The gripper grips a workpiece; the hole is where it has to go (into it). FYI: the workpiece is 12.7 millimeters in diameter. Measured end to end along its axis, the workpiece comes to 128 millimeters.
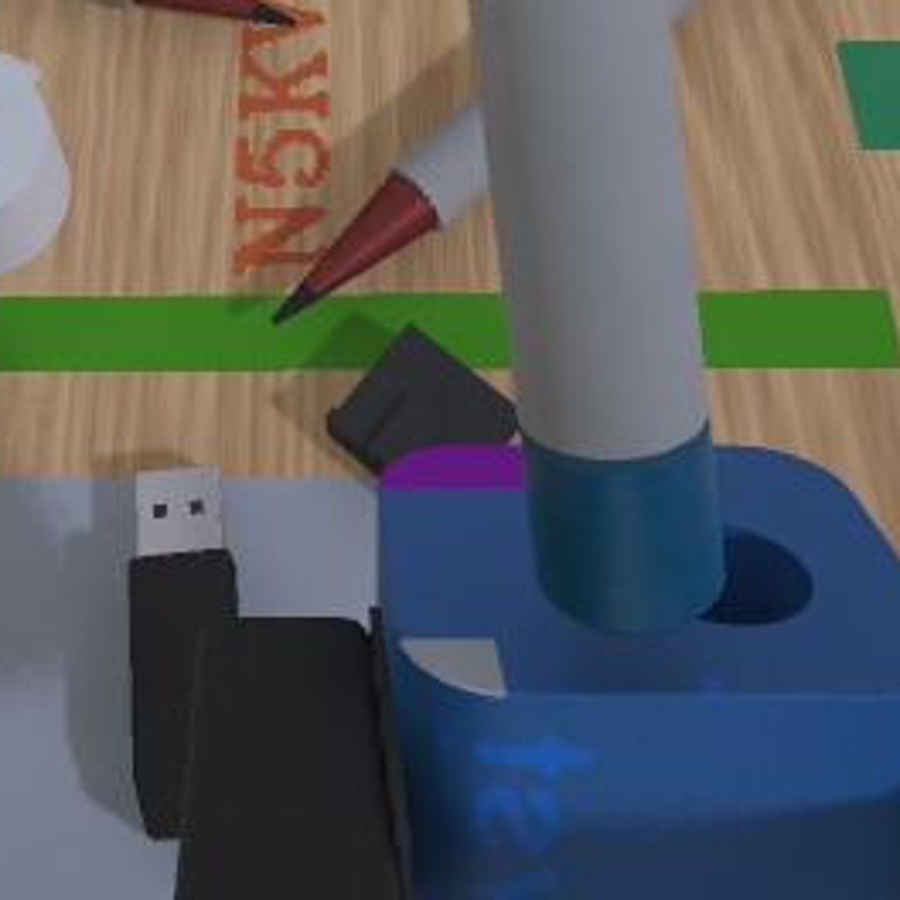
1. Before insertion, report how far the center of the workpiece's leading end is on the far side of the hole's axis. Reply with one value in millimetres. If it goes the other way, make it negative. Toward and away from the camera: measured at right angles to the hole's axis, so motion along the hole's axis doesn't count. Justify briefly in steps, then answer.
Leading end at (630, 583), hole at (718, 570)
Gap along the axis ≈ 5.3 mm
Pushed straight in, it lands at (629, 656)
Its miss has a component of 99.5 px towards the camera
Scale that way ≈ 8.14 px/mm
Offset = 99.5 / 8.14 = 12.2 mm
Answer: -12.2

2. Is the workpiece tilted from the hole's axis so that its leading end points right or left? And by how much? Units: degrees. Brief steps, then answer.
Leading end at (630, 583)
30 mm back along its center line: (584, 164)
If it were straight, that would be at (637, 155)
The difference has a component of 51.8 px left
At about 15.51 px/mm, that's 51.8 / 15.51 = 3.3 mm
Its back end leans asin(3.3 / 30) = 6° that way, so its leading end points right
Answer: Right, 6 degrees

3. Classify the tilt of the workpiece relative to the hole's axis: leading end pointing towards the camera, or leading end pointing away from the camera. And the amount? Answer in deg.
Away, 4 degrees

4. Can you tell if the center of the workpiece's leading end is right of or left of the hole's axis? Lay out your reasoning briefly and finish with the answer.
Leading end at (630, 583), hole at (718, 570)
Gap along the axis ≈ 5.3 mm
Pushed straight in, it lands at (629, 656)
Its miss has a component of 88.6 px left
Scale that way ≈ 14.6 px/mm
Offset = 88.6 / 14.6 = 6.1 mm
Answer: Left
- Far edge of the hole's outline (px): (717, 523)
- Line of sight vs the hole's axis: 60 degrees
